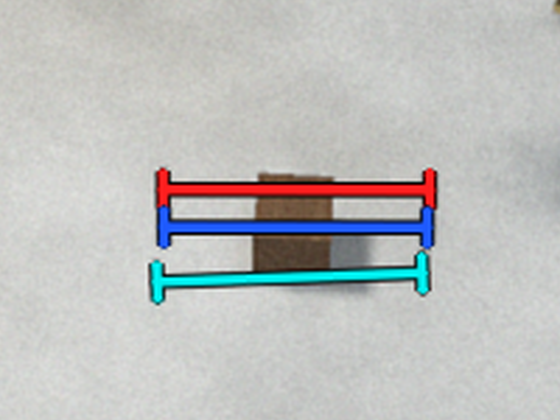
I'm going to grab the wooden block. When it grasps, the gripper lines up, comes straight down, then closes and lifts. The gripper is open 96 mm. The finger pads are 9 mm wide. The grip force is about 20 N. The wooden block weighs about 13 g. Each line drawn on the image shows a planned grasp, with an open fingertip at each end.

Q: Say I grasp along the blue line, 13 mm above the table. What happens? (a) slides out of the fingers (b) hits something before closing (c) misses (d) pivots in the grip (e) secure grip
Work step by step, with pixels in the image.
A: Open fingertips: (163, 226) and (427, 227)
Way in: clear.
The fingers overlap it by 12 mm from their tips.
Width at the pads: 28 mm
Once gripped, the pads press on it head-on.
Weight: about 13 g
Center of mass: (293, 227), 0 mm horizontally from the middle of where it's gripped
The pads can hold that.
Answer: e
